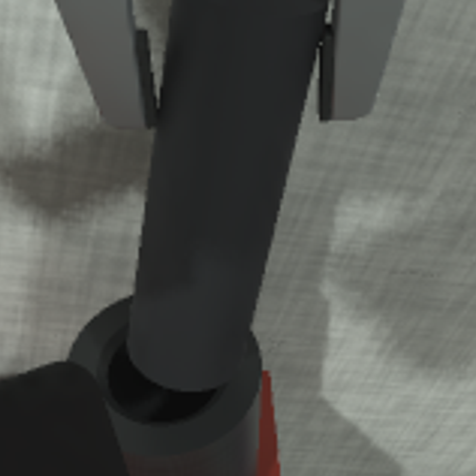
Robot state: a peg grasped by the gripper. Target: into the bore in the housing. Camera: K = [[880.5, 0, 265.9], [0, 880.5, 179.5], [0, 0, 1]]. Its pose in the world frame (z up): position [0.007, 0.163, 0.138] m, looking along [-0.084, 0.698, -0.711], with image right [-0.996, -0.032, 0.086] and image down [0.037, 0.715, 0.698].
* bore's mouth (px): [164, 366]
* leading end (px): [186, 345]
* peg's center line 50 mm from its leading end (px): [227, 126]
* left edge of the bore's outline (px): [106, 371]
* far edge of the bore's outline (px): [161, 319]
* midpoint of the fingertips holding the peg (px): [238, 117]
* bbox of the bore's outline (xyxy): [106, 319, 221, 416]
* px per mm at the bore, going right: 5.1
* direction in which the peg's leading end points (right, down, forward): [-0.18, 0.81, 0.56]
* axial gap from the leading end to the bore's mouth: 9.0 mm
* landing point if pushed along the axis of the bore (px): [187, 372]
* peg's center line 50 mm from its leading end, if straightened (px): [176, 153]
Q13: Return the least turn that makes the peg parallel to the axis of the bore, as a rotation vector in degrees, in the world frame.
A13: [-8, 0, 9]
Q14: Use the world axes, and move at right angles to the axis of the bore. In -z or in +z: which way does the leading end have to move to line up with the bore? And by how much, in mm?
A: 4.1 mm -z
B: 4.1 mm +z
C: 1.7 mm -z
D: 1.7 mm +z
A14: C
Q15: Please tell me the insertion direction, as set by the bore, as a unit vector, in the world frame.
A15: [0.00, 1.00, 0.00]
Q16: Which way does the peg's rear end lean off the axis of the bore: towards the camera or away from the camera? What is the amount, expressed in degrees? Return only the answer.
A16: away, 8°
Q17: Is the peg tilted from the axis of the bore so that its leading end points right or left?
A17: left
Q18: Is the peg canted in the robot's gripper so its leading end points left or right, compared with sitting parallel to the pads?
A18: left
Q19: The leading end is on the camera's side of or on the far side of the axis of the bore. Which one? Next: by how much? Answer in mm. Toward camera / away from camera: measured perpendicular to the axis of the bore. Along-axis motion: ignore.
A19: camera's side, 1.9 mm
